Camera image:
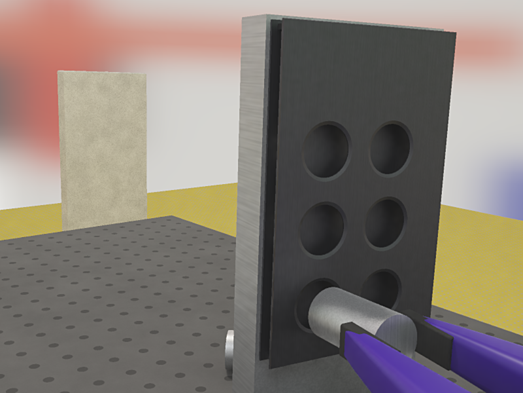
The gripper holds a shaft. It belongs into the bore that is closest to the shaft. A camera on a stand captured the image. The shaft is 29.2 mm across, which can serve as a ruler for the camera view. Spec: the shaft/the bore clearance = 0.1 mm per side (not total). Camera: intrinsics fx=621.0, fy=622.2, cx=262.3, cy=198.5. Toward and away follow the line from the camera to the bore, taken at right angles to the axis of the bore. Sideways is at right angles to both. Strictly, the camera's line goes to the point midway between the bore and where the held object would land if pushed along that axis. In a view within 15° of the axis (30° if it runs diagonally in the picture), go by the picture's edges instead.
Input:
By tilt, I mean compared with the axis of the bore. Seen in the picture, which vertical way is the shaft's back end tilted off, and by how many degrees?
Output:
Up, 4°

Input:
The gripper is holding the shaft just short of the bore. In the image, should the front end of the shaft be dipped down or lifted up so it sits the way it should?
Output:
up

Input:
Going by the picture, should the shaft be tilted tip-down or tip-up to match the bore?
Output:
tip-up
